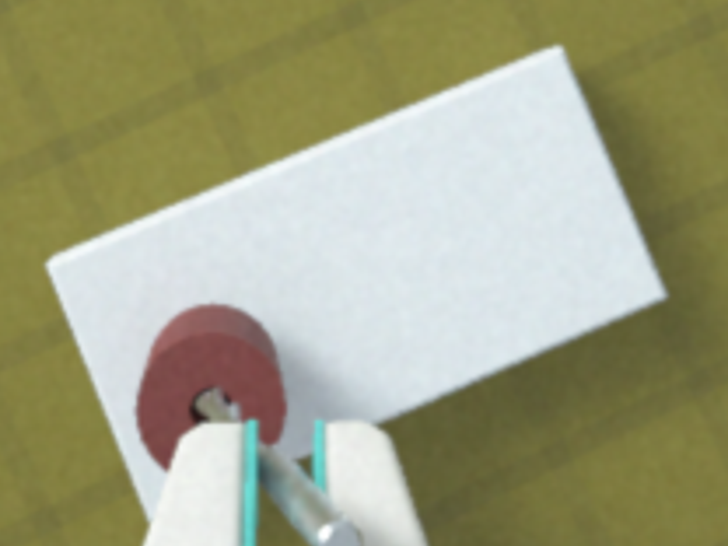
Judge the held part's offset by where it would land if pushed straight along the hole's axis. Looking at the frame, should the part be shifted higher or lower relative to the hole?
Lower

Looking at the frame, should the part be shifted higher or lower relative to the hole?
Lower

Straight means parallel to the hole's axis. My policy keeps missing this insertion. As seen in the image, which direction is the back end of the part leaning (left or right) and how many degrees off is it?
Right, 11 degrees

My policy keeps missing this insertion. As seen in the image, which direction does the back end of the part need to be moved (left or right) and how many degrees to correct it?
Left, 11 degrees
